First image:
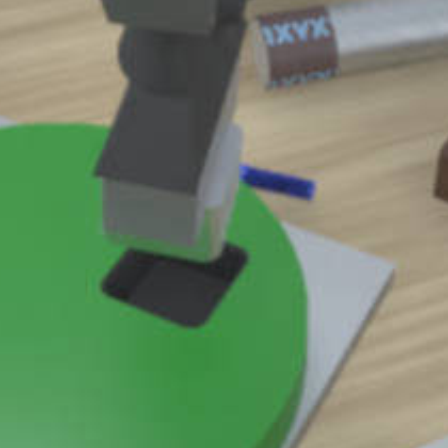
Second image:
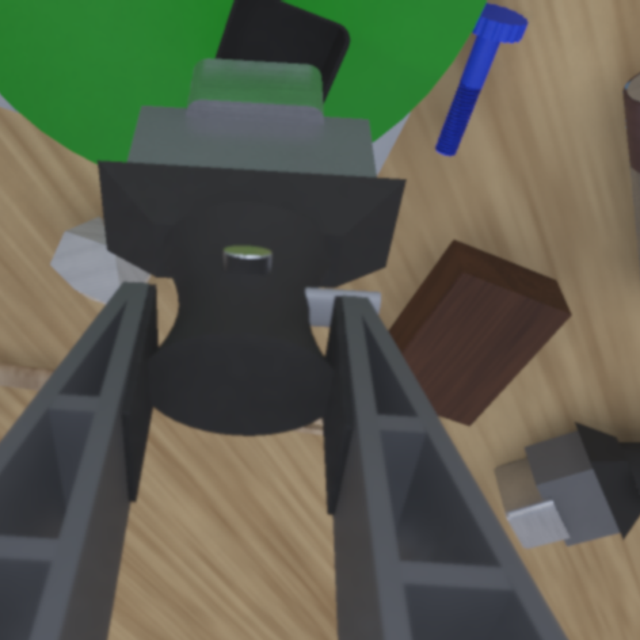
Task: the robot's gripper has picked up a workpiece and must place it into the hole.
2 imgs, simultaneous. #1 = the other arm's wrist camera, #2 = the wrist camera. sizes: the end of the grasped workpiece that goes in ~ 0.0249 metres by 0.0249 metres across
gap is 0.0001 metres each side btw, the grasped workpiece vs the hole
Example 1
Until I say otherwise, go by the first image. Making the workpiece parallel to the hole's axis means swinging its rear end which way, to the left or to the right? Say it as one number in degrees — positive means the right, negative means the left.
-5
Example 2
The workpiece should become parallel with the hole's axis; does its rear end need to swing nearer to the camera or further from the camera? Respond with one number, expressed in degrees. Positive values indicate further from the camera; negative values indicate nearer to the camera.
1
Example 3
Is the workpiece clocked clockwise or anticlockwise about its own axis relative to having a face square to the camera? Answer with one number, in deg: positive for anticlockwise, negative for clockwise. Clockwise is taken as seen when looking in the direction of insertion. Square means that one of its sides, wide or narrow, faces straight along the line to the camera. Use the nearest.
-12
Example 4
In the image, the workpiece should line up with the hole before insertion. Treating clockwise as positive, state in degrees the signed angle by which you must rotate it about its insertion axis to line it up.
+17°
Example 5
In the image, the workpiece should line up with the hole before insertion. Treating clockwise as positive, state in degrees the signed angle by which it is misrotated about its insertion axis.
-17°
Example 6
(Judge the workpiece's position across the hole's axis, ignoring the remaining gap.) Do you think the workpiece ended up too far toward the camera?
Yes
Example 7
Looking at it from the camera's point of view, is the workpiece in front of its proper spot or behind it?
front
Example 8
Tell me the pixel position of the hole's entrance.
(175, 271)
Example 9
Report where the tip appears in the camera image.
(171, 212)
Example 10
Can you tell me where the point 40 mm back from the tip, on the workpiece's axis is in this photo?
(176, 67)
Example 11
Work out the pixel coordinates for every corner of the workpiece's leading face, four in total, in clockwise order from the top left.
(130, 163), (237, 184), (215, 264), (102, 242)
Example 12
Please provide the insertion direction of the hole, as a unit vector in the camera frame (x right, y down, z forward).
[-0.05, 0.64, 0.77]
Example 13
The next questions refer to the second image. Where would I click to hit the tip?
(254, 118)
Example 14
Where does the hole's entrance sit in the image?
(275, 67)
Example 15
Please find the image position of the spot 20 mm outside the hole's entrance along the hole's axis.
(274, 104)
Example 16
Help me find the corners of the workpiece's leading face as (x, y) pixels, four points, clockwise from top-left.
(196, 57), (319, 65), (306, 171), (196, 165)
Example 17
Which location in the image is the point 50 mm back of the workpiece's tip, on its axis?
(245, 278)
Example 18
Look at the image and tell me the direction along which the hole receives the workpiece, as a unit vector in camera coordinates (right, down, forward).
[0.04, -0.67, 0.74]
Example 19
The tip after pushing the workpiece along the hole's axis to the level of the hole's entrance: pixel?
(257, 72)
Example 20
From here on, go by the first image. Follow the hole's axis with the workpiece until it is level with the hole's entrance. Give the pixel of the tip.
(178, 285)
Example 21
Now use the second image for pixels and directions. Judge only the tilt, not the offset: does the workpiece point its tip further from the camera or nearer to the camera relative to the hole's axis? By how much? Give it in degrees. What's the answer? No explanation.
nearer, 5°
